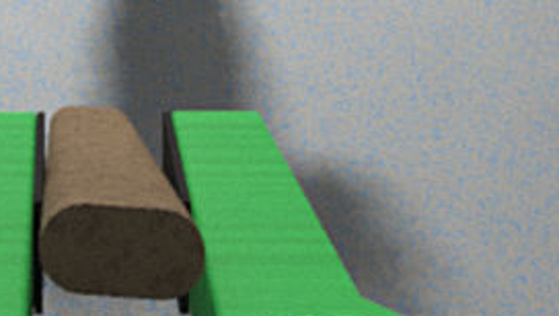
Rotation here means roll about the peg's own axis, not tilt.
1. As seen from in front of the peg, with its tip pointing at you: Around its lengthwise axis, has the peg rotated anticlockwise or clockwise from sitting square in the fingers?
anticlockwise
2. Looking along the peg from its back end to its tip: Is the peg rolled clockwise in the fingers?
yes
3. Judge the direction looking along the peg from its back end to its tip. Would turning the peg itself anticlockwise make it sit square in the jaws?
yes
